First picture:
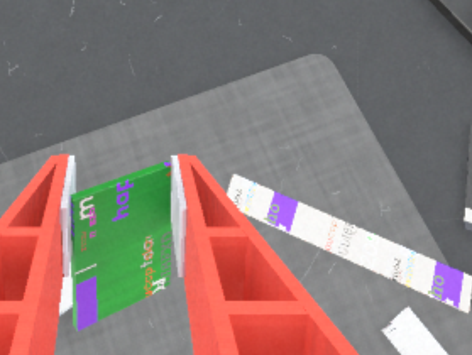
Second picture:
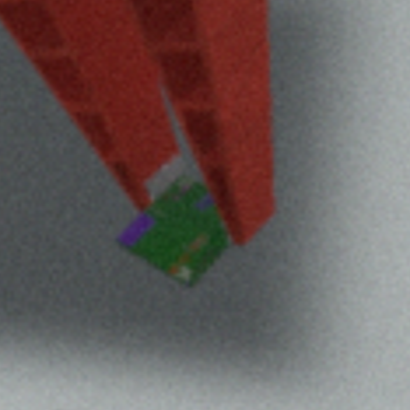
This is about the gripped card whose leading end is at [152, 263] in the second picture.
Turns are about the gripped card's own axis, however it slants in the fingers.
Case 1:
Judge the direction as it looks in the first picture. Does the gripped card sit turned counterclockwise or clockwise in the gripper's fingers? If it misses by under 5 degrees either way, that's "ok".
Counterclockwise
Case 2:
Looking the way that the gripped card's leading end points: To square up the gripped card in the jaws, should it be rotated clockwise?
Yes
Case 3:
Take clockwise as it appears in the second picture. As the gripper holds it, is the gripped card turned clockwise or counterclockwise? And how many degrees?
Clockwise, 31.2 degrees
